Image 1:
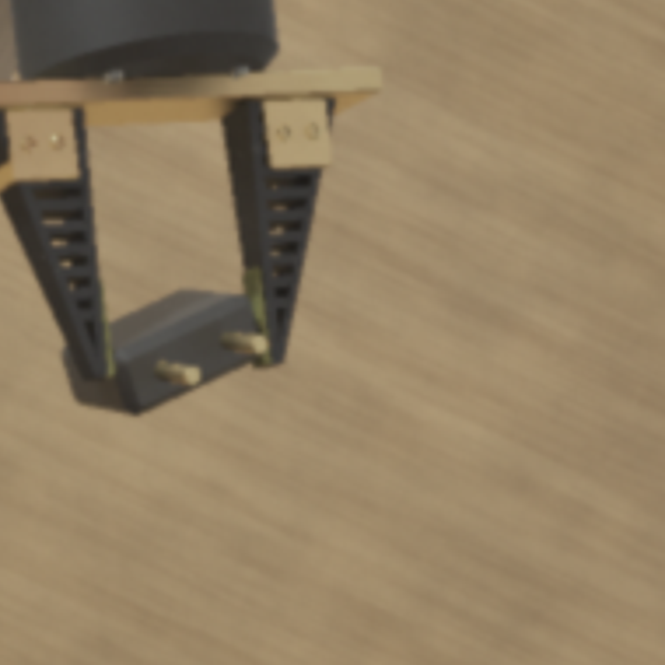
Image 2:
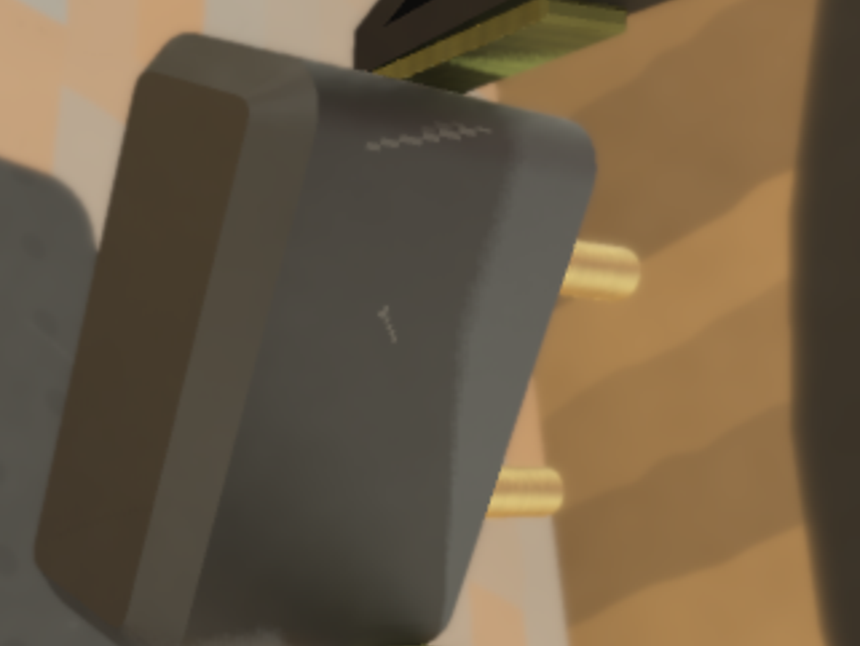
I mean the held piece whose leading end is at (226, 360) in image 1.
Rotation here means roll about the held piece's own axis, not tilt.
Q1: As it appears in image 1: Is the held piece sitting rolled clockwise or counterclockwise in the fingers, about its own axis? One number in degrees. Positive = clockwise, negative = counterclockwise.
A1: -19
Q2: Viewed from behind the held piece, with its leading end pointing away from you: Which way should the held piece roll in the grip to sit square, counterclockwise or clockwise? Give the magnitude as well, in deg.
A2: 19° counterclockwise
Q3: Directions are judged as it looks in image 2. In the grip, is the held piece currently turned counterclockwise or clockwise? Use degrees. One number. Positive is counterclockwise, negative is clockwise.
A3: -19
